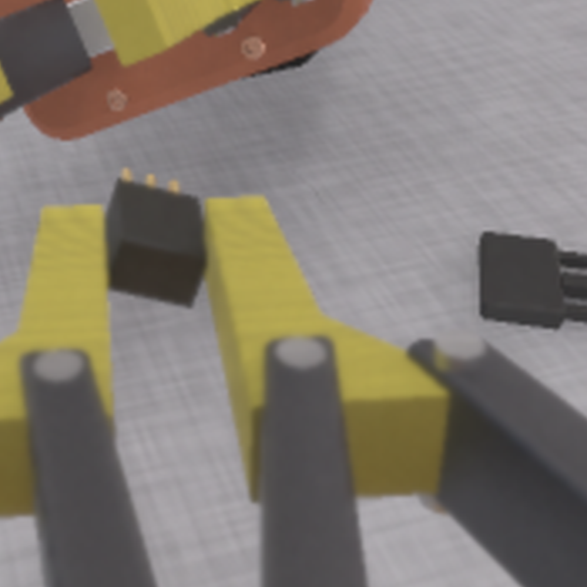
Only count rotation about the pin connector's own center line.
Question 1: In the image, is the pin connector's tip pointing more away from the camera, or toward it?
Away

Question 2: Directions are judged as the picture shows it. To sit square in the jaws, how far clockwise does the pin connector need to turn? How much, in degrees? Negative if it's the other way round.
-18
